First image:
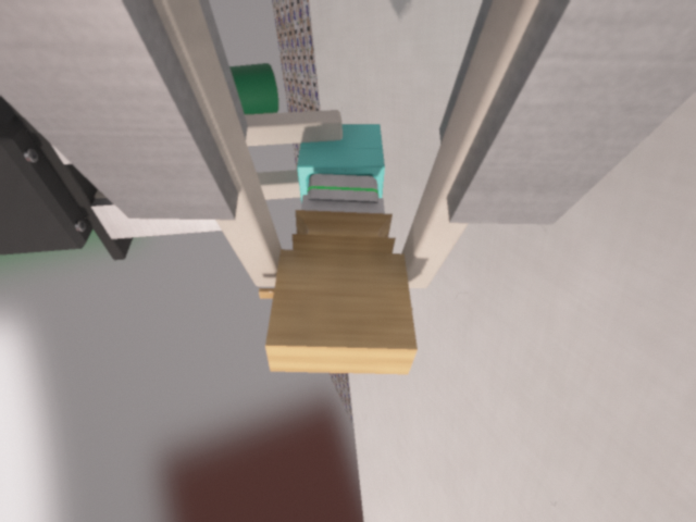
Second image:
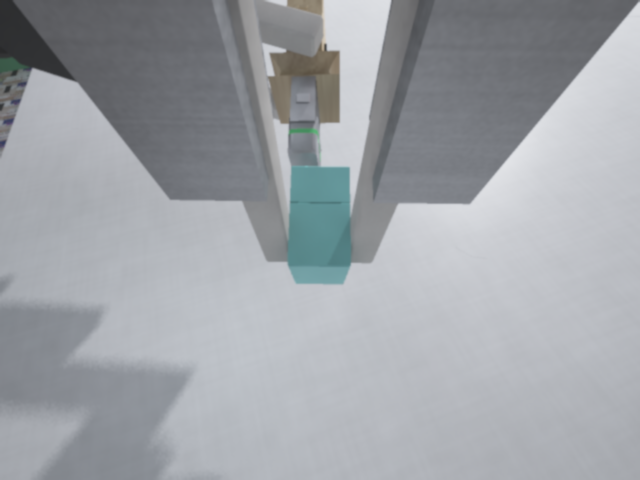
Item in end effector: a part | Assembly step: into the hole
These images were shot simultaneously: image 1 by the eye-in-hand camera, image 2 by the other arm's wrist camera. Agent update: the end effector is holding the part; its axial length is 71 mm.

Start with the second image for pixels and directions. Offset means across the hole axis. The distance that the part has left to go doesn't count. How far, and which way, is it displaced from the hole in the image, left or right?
6 mm left

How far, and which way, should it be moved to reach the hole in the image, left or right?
6 mm right

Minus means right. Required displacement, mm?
-6 mm

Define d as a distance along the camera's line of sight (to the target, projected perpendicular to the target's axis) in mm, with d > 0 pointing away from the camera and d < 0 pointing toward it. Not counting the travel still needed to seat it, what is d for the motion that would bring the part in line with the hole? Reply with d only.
-1

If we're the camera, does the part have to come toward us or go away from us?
toward us
